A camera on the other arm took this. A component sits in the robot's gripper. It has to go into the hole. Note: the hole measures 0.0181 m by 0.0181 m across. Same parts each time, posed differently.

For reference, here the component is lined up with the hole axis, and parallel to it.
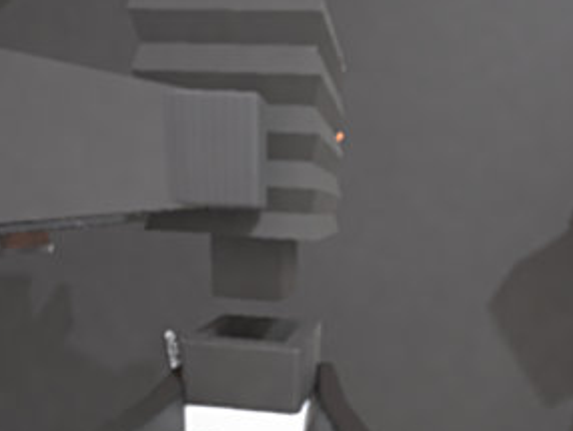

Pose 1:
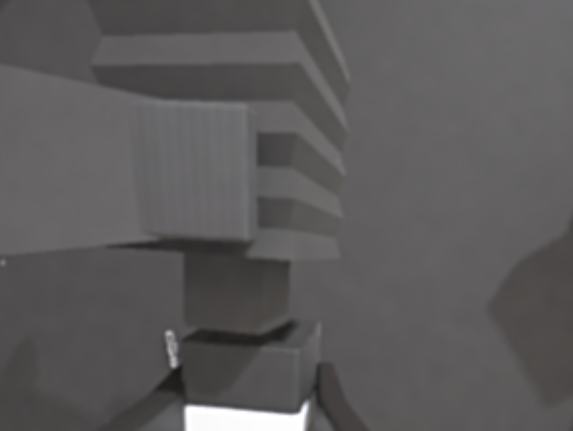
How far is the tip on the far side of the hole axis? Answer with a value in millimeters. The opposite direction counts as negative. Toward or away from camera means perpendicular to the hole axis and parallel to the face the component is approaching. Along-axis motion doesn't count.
-15.5
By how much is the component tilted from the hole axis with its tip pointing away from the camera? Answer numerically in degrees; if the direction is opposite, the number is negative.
-5

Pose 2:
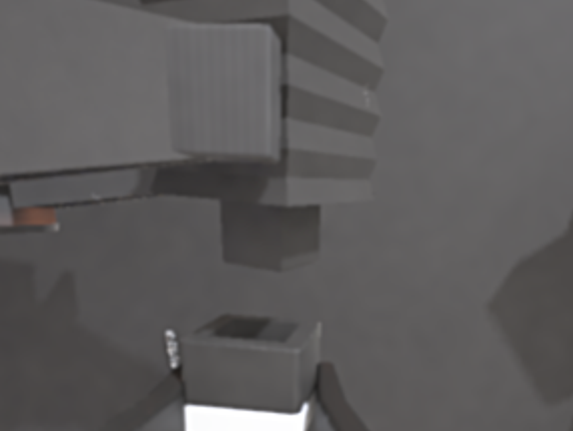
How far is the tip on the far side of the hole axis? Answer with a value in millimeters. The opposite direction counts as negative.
-1.0
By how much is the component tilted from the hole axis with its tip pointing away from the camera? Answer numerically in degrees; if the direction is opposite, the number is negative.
4

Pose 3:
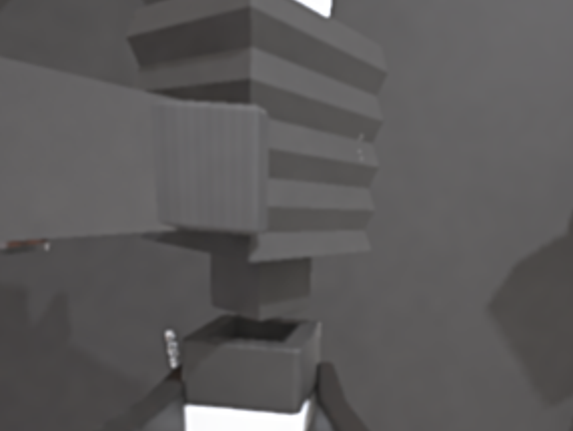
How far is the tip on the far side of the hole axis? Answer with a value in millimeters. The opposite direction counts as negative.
-4.1
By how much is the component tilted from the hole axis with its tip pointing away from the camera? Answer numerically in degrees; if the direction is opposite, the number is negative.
2

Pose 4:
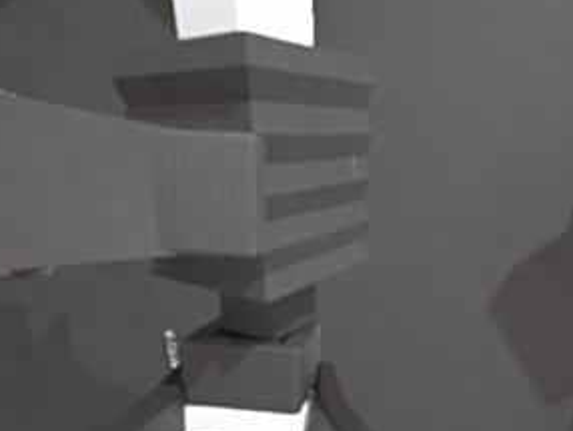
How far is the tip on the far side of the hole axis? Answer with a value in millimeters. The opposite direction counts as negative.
-1.0
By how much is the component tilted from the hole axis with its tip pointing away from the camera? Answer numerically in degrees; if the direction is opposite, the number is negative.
8

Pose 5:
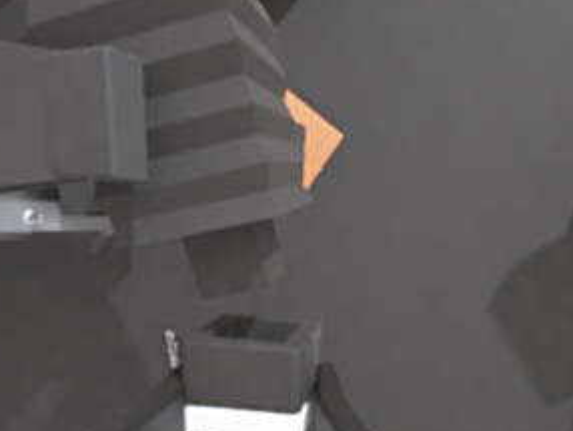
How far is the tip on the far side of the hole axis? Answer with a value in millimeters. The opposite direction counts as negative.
-1.1
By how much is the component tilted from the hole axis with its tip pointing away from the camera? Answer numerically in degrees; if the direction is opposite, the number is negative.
1

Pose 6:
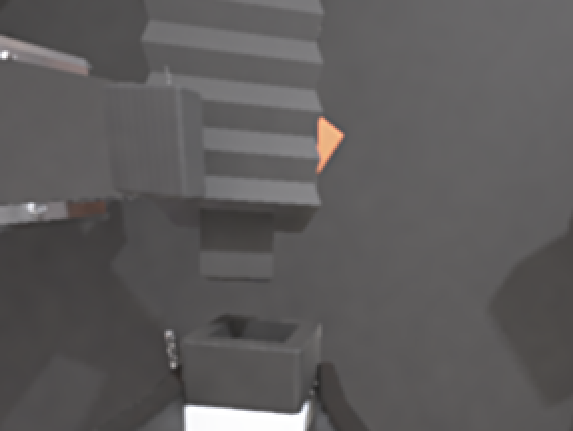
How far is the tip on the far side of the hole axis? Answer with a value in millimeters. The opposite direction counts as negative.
2.5
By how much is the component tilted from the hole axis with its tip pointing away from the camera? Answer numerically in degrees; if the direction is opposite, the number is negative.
-11

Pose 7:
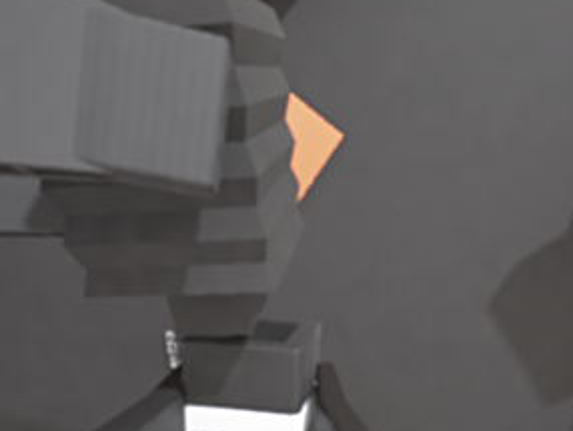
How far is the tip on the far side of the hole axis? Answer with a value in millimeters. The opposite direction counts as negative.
-8.1
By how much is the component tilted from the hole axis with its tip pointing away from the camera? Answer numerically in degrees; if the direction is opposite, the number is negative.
13
